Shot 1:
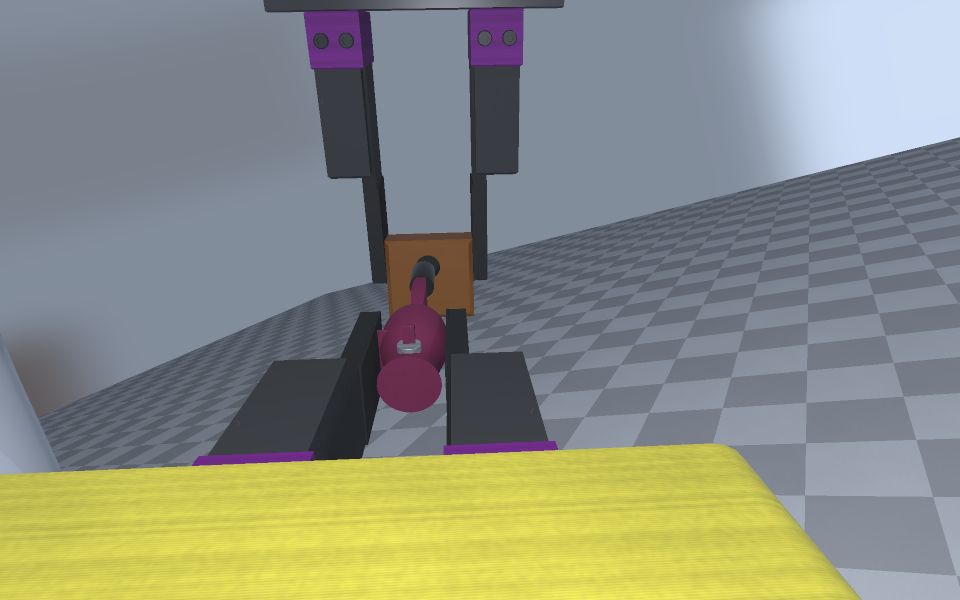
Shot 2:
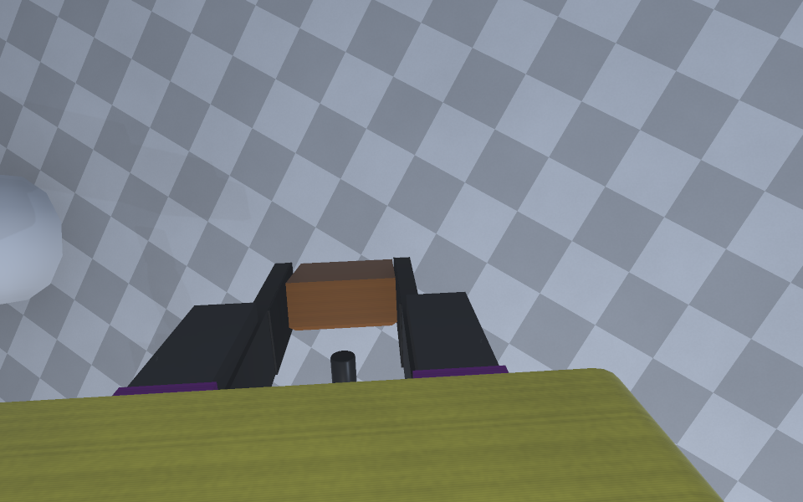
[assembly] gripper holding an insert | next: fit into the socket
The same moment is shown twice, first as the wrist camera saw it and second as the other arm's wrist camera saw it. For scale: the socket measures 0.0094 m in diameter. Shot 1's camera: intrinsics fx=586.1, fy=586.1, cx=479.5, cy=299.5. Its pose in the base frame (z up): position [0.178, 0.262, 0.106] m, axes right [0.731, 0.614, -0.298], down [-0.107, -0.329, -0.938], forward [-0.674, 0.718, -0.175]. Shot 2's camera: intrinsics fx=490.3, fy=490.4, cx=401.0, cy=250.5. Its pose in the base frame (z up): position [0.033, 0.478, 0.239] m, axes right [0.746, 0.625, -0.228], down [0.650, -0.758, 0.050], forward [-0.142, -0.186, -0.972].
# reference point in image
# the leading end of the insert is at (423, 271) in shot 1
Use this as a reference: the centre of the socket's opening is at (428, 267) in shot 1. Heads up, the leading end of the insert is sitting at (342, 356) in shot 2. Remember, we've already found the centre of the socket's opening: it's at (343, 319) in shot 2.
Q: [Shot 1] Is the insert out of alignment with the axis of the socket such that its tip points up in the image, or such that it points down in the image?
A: up
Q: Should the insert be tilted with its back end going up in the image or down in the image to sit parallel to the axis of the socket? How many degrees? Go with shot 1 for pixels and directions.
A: 6° up
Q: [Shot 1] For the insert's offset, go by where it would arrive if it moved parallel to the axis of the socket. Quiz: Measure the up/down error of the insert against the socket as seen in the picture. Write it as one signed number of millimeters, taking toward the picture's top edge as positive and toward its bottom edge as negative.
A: +1.5 mm
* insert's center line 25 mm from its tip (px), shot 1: (420, 298)
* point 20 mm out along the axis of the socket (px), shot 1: (425, 280)
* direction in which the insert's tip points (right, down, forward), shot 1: [-0.04, -0.40, 0.92]
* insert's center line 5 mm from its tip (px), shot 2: (343, 369)
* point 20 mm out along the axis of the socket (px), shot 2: (347, 375)
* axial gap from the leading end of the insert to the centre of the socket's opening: 12.2 mm
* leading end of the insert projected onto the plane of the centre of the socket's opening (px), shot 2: (340, 321)
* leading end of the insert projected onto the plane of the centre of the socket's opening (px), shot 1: (425, 263)
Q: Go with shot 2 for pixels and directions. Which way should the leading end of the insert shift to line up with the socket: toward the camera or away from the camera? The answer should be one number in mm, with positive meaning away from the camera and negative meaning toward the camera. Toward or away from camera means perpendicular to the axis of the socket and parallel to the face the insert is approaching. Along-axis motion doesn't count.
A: +1.4
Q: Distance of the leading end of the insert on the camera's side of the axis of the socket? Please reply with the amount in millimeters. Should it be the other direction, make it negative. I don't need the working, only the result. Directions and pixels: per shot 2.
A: +1.4
